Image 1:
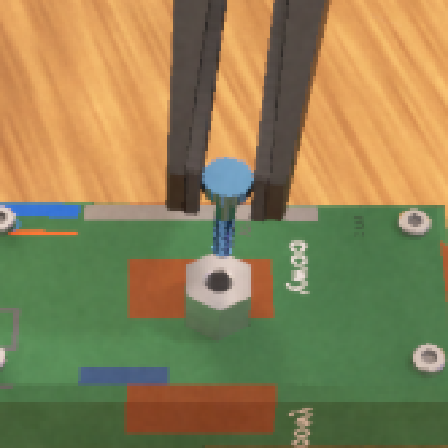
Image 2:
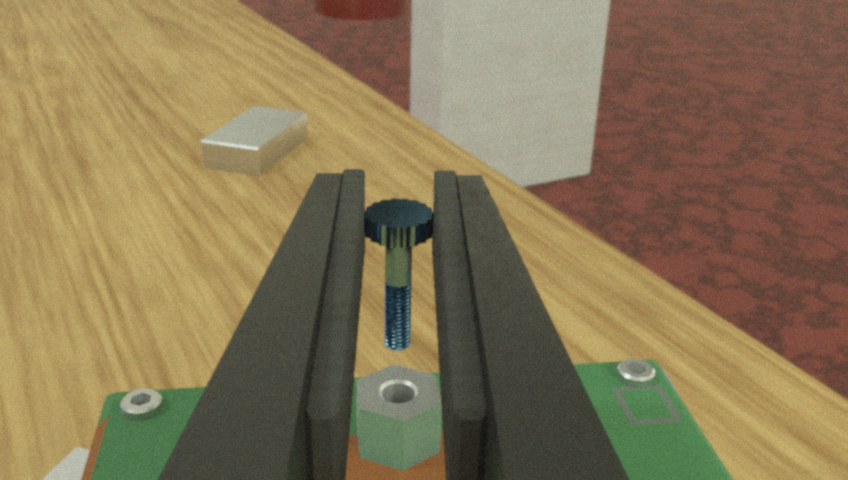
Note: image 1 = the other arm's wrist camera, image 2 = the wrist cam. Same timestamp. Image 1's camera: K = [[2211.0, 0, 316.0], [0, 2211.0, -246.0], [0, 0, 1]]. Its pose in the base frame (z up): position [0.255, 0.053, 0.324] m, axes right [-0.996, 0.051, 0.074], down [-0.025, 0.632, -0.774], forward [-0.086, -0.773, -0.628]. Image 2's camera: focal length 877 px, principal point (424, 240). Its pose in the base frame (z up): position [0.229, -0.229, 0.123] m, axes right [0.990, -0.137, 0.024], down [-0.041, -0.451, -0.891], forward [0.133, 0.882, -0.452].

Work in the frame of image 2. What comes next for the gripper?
It's lined up and straight, so push it straight in.
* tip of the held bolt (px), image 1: (222, 250)
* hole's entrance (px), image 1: (218, 280)
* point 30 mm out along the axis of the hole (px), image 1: (229, 143)
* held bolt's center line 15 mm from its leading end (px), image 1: (227, 182)
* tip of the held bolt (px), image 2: (397, 344)
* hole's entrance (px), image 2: (398, 391)
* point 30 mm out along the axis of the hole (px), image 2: (401, 146)
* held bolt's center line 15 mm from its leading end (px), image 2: (398, 222)
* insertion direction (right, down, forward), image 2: [-0.02, 0.89, 0.45]
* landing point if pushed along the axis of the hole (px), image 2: (396, 392)
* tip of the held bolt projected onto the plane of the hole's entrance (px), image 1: (220, 279)
